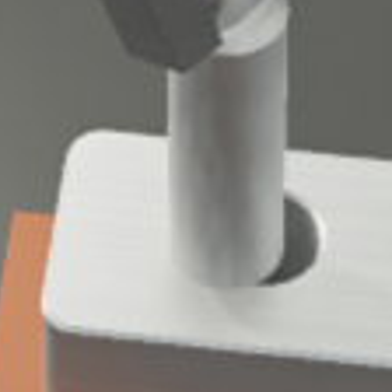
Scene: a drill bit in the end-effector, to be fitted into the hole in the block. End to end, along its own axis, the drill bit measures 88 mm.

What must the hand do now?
Swing the drill bit's tail end 3 degrees towards the camera, pivoting on its leading end. Move the drill bit 4 mm right and 4 mm away from the camera. Then slide it straight in.
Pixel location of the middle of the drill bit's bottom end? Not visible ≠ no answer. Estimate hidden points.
(225, 252)
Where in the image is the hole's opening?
(262, 235)
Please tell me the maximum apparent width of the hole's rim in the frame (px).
117 px
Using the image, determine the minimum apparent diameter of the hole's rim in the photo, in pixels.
94 px
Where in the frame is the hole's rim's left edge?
(204, 233)
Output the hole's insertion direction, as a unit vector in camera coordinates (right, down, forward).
[-0.01, 0.67, 0.74]
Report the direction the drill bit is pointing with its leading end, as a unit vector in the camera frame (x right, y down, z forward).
[0.00, 0.70, 0.71]
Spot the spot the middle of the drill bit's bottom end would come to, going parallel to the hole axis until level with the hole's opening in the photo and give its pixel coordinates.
(225, 263)
